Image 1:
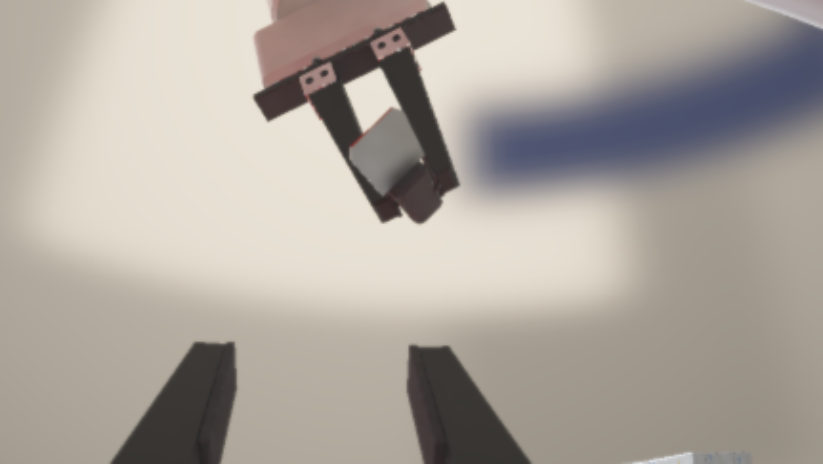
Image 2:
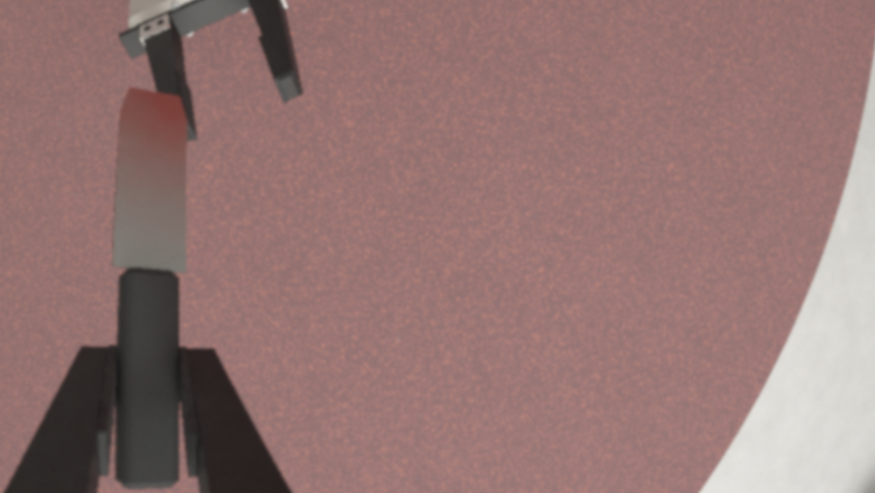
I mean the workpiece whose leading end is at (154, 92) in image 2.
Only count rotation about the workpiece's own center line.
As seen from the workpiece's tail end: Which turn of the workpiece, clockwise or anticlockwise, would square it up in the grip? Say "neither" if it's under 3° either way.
Anticlockwise

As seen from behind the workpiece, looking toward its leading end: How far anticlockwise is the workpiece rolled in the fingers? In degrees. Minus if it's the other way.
-19

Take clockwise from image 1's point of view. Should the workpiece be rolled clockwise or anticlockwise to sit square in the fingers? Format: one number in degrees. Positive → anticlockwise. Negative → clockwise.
-19
